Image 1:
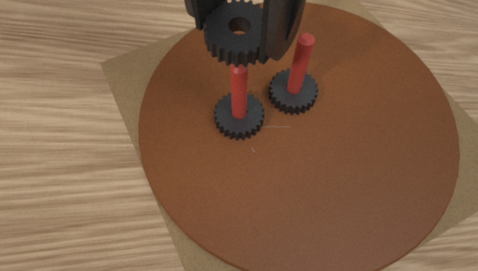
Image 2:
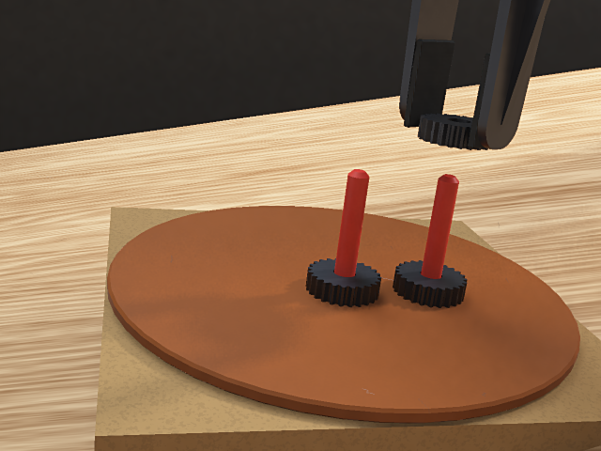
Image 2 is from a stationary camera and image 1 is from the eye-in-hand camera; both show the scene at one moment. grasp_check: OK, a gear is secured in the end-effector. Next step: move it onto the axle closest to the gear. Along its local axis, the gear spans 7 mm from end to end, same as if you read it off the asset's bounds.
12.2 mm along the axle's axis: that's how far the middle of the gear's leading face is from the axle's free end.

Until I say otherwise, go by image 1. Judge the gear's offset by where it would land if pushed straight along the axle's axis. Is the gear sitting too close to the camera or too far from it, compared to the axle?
Too far
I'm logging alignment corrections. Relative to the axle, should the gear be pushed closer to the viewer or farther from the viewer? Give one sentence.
It should be pushed closer to the viewer.
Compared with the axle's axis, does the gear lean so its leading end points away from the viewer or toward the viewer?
Away
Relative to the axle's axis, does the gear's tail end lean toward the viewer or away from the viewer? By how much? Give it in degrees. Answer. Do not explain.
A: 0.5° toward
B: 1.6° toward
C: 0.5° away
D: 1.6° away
B
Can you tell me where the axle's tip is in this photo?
[239, 64]
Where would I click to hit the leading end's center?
[239, 39]
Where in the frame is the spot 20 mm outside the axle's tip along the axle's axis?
[239, 26]
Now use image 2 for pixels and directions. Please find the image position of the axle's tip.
[449, 175]
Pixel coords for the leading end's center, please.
[455, 141]
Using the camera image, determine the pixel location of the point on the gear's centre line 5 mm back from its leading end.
[458, 126]
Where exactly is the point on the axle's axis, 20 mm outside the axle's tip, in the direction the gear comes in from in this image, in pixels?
[460, 117]
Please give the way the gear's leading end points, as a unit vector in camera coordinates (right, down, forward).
[-0.10, 0.95, 0.30]
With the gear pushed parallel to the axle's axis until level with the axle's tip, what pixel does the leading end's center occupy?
[449, 176]
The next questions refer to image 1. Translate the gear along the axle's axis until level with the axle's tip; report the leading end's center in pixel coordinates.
[239, 61]
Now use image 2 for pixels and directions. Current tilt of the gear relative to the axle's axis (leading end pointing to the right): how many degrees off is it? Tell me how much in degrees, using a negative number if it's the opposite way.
1.0
